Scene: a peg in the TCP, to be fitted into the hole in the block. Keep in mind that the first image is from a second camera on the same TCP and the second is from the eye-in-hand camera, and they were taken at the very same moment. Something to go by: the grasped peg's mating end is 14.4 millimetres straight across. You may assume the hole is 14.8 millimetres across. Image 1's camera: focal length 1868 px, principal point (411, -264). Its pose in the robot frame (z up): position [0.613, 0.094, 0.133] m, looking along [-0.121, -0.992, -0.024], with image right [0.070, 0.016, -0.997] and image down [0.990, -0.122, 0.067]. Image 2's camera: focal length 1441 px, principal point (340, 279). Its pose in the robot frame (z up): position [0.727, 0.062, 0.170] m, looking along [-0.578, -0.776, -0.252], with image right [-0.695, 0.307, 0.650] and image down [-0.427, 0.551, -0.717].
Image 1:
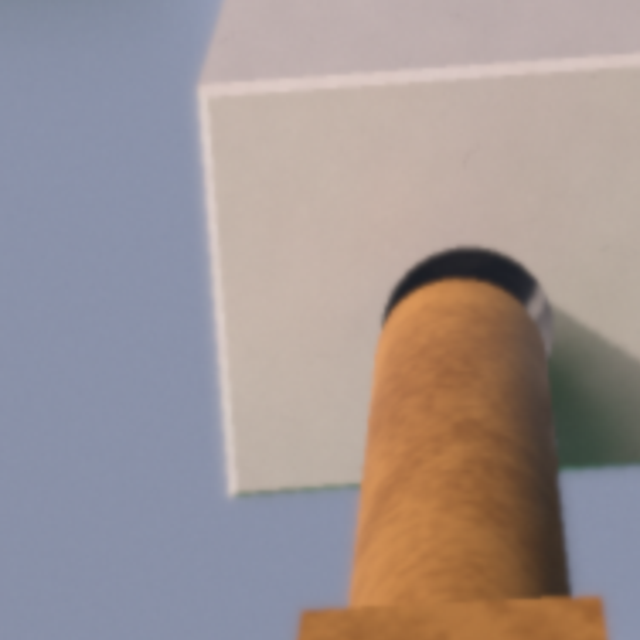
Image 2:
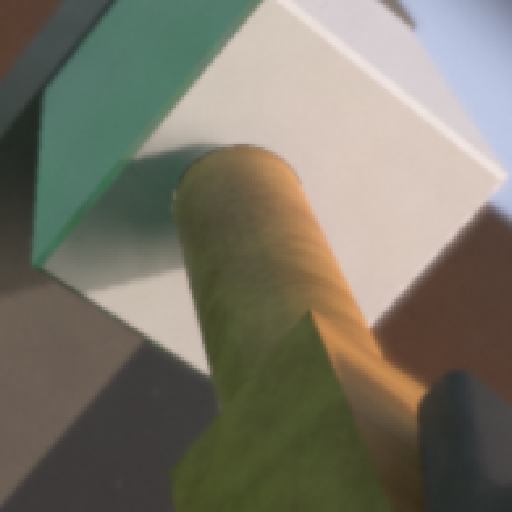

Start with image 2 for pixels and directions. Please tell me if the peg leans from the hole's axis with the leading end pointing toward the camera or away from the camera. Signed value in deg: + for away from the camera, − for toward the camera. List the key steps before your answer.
Leading end at (238, 208)
50 mm back along its center line: (320, 439)
If it were straight, that would be at (298, 465)
The difference has a component of 19.4 px toward the camera
At about 10.52 px/mm, that's 19.4 / 10.52 = 1.8 mm
Its tail end leans asin(1.8 / 50) = 2° that way, so its leading end points away from the camera
=> 2
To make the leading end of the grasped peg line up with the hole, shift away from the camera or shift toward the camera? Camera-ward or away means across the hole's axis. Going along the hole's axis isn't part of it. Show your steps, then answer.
Image 2: leading end at (238, 208), hole at (238, 206)
Image 1: leading end at (460, 363), hole at (467, 330)
Let g be the gap along the axis, d the offset away from image 2's camera, and s the offset to the right in image 2
s ≈ 0.0 mm
In image 2 it looks 0.2 mm out along the axis: 0.41 g + 0.91 d = 0.2
In image 1 it looks 2.5 mm out along the axis: 0.39 g - 0.67 d - 0.64 s = 2.5
Solving: g = 3.8 mm, d = -1.5 mm
=> Away
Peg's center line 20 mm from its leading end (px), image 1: (460, 479)
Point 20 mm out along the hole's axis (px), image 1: (484, 437)
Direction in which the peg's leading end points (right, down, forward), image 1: [0.03, -0.09, 1.00]
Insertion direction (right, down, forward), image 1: [-0.03, -0.09, 1.00]
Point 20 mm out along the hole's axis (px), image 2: (257, 287)
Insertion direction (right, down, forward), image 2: [-0.16, -0.45, 0.88]
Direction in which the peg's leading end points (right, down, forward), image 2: [-0.19, -0.41, 0.89]
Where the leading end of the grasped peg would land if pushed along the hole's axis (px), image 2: (235, 194)
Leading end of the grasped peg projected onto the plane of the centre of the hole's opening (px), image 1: (458, 344)
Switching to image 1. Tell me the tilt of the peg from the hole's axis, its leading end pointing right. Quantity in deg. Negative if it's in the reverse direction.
3
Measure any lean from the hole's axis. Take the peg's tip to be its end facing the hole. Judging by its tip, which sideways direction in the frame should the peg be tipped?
Left
